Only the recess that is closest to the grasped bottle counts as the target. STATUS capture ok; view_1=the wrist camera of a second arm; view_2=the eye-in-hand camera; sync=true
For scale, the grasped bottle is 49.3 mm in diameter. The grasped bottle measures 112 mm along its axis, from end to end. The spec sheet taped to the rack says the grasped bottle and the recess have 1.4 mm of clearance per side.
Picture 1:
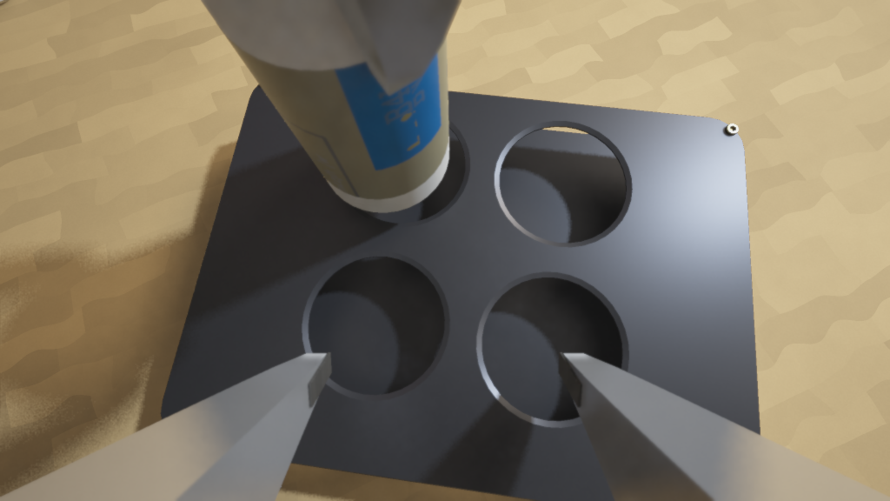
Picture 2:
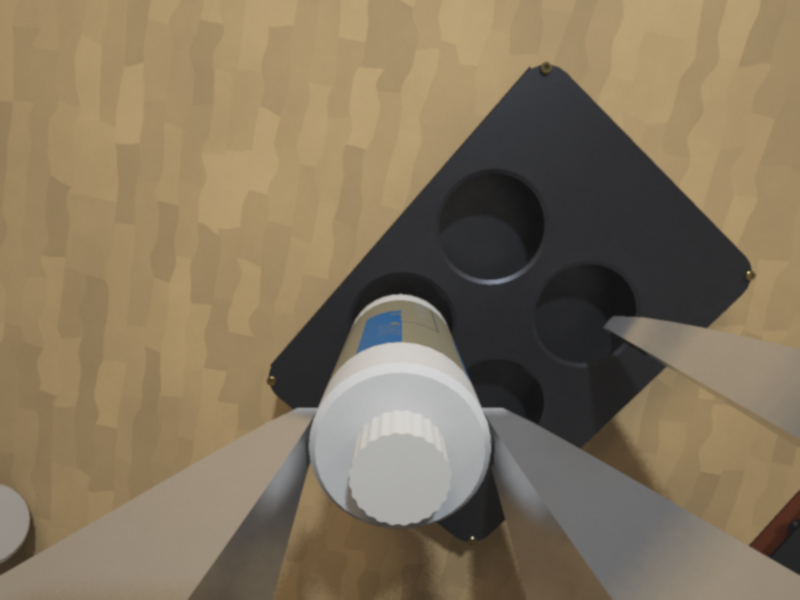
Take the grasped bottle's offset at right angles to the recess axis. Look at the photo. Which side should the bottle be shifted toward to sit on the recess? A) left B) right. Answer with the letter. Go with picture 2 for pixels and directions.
B

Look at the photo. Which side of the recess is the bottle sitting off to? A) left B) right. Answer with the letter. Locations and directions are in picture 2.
A

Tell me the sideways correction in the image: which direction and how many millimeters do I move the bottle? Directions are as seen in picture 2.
Right, 1 mm

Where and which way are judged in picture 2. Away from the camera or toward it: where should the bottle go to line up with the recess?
Toward it

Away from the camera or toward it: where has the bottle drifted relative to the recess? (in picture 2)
Away from it
